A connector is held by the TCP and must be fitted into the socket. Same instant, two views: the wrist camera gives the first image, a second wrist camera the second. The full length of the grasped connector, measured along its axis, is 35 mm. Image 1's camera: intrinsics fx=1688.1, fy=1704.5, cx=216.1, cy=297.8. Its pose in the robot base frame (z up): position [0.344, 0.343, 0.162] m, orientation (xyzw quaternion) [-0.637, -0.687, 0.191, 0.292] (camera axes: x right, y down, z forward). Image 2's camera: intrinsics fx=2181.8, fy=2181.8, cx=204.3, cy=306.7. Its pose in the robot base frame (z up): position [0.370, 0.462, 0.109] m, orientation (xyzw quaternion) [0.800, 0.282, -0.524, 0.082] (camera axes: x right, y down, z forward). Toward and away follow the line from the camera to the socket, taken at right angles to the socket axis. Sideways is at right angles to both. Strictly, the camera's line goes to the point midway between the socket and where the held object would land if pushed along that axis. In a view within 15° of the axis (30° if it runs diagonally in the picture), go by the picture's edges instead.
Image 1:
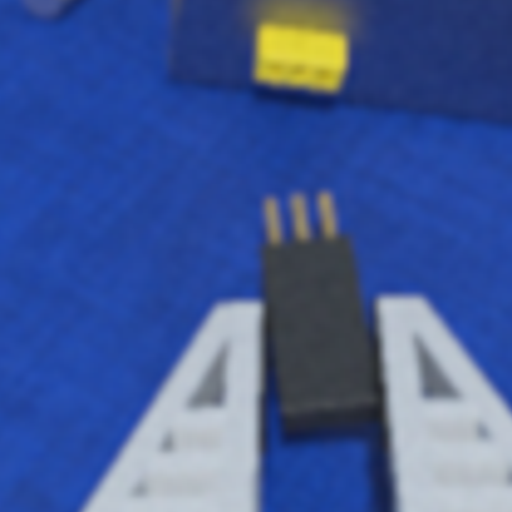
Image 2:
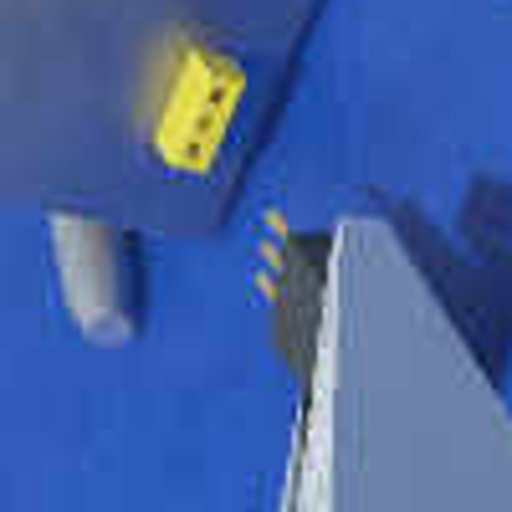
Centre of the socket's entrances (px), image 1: [299, 73]
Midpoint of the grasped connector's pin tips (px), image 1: [296, 199]
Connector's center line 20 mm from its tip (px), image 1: [316, 319]
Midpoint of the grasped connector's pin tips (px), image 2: [267, 247]
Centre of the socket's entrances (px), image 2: [208, 124]
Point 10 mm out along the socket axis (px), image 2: [236, 168]
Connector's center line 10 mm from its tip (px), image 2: [301, 290]
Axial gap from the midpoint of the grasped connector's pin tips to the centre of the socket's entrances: 25.0 mm
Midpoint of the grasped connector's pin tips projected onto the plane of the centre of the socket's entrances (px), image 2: [196, 130]
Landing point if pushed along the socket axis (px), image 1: [294, 66]
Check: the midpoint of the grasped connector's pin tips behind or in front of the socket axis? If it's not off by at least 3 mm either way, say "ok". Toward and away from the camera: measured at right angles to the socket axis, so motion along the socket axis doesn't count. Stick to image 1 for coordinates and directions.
ok
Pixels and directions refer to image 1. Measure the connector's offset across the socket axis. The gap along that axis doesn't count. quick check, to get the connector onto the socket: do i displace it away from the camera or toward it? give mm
away from the camera, 1.3 mm
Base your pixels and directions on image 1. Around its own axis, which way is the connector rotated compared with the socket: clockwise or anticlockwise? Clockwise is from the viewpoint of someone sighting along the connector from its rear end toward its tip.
Anticlockwise
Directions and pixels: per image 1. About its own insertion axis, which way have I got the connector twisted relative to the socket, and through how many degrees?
Counterclockwise, through 13 degrees.
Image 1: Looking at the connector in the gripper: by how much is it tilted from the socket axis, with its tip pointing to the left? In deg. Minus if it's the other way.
+6
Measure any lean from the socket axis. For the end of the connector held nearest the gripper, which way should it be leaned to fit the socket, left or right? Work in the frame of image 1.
left
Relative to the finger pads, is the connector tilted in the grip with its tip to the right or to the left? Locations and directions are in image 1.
Left
